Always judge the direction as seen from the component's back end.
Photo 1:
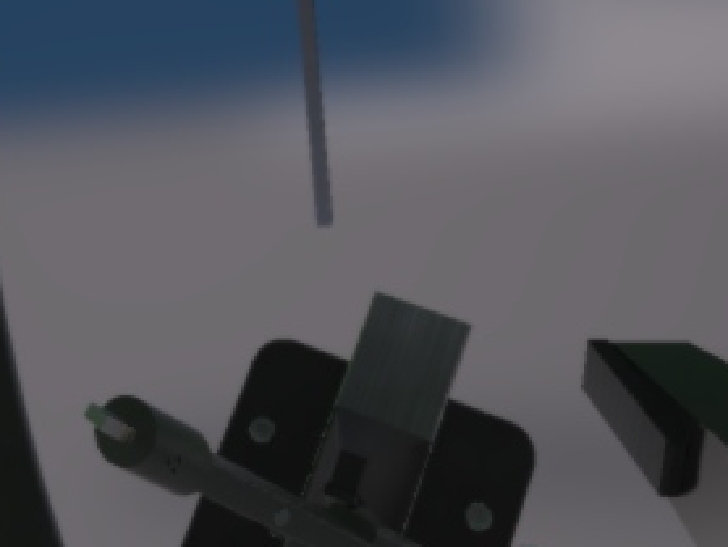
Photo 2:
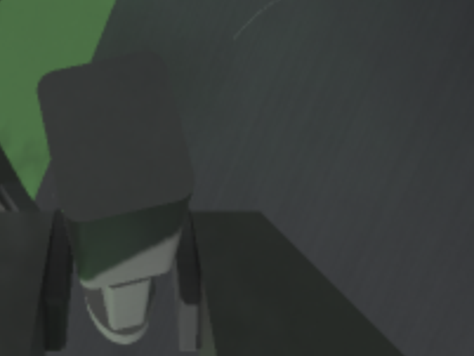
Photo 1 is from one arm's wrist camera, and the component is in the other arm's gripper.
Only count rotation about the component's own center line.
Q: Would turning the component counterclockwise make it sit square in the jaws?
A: no
